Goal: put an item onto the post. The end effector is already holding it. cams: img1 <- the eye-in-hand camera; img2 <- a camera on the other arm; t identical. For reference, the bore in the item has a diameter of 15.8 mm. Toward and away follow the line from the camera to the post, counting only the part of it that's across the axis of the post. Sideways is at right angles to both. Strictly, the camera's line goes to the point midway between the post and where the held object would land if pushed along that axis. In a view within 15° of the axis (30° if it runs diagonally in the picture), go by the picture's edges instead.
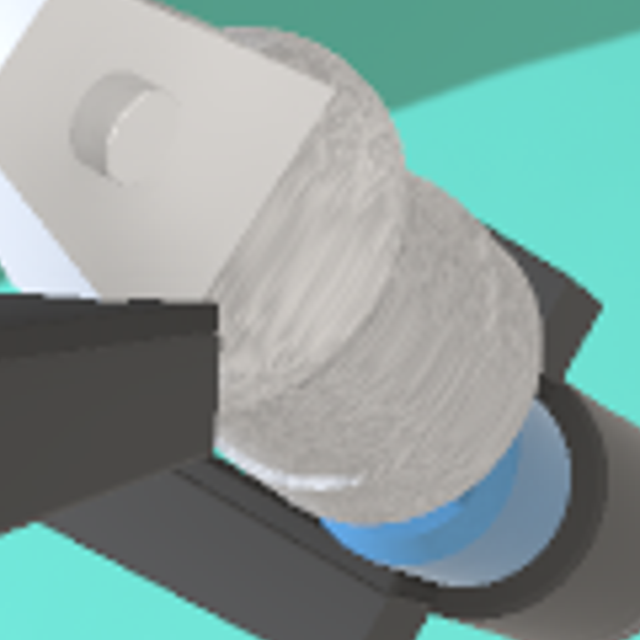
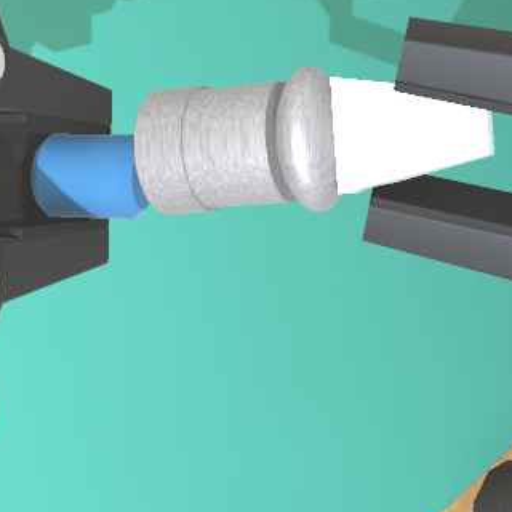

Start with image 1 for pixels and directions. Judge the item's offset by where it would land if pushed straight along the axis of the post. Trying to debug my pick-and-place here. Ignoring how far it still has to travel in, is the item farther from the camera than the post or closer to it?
Farther
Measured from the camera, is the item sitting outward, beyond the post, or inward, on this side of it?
Outward
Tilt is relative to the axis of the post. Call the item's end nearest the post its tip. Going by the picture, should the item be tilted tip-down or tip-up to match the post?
tip-up
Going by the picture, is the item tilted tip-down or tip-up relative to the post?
tip-down
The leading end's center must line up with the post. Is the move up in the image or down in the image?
Down
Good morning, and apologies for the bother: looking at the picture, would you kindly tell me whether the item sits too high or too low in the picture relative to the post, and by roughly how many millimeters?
Too high, by 4.3 mm
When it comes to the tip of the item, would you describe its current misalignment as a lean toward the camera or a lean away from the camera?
Toward
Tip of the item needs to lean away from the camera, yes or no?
Yes
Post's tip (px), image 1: [403, 449]
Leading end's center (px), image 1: [388, 365]
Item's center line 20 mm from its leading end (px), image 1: [262, 261]
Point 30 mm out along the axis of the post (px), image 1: [255, 378]
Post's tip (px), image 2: [143, 176]
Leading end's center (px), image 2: [163, 152]
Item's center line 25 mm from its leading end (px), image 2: [302, 140]
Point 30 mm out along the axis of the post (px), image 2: [315, 179]
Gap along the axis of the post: 4.2 mm
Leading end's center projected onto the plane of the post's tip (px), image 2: [139, 152]
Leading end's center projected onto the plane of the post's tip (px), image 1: [406, 375]
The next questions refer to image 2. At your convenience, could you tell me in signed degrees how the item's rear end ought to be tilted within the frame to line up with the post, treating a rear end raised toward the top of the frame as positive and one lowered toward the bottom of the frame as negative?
-5°
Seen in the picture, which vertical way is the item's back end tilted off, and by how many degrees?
Up, 5°
